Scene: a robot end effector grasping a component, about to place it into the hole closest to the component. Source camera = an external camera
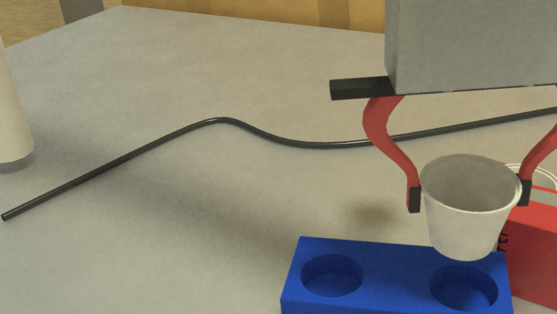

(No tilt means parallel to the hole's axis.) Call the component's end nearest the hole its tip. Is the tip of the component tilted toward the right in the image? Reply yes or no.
no
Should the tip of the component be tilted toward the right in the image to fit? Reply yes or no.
yes
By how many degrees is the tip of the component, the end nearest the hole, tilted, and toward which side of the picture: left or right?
2° to the left
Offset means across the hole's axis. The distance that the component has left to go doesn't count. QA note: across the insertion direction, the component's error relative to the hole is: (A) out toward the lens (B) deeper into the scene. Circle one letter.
B
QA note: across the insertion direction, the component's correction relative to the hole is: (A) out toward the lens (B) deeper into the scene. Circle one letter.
A
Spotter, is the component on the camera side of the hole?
No
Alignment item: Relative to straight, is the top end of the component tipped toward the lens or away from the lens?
The top end is tipped 4° toward the lens.
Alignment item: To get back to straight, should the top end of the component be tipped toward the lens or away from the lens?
The top end should be tipped 4° away from the lens.
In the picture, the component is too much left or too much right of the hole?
Too much left
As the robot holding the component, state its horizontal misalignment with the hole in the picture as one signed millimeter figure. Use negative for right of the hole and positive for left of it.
+3.5 mm
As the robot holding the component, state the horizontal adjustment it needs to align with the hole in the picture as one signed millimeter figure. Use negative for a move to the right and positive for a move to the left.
-3.5 mm
